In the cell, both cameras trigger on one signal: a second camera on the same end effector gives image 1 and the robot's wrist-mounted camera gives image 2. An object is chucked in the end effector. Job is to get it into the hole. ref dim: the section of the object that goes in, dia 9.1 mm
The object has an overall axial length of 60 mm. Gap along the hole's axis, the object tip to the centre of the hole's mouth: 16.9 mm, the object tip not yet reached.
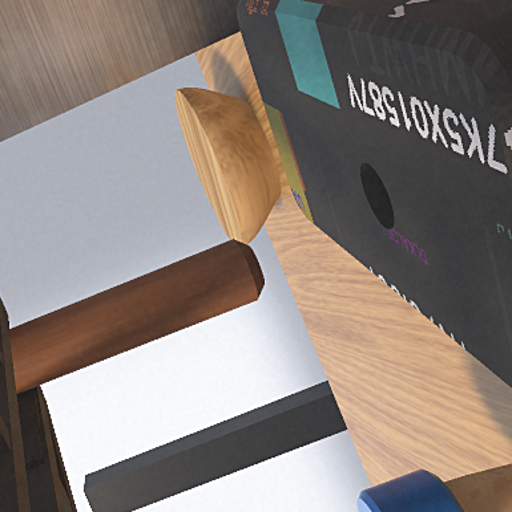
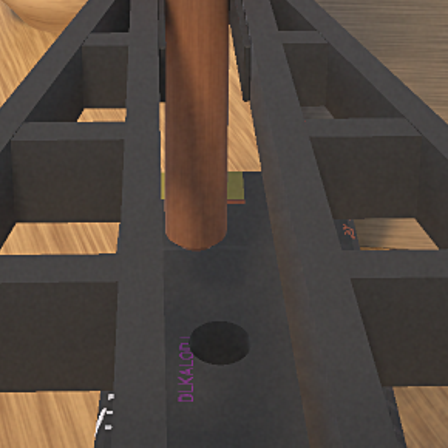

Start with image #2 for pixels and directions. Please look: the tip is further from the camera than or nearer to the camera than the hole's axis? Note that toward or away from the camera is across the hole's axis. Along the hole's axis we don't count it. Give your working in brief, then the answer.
Image #2: tip at (195, 238), hole at (219, 342)
Image #1: tip at (256, 265), hole at (376, 196)
Let g be the gap along the axis, d the offset away from image #2's camera, and s the offset to the right in image #2
s ≈ -3.4 mm
In image #2 it looks 14.1 mm out along the axis: 0.76 g + 0.65 d + 0.01 s = 14.1
In image #1 it looks 17.1 mm out along the axis: 0.96 g + 0.25 d - 0.1 s = 17.1
Solving: g = 17.0 mm, d = 1.9 mm
So: further

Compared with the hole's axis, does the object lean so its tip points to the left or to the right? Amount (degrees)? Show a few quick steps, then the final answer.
Tip at (195, 238)
30 mm back along its center line: (196, 54)
If it were straight, that would be at (192, 55)
The difference has a component of 4.2 px to the right
At about 7.17 px/mm, that's 4.2 / 7.17 = 0.6 mm
Its tail end leans asin(0.6 / 30) = 1° that way, so its tip points to the left
So: 1° left

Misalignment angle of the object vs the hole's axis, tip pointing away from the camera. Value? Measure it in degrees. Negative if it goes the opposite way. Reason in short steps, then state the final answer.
If it were straight, the object would be seen about 54° from end-on
It's seen about 54° from end-on
Its tail end leans 54 - 54 = 0°
So: 0
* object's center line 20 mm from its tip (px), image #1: (119, 319)
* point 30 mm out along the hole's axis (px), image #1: (161, 287)
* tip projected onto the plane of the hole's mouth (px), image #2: (197, 333)
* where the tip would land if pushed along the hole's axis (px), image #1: (377, 214)
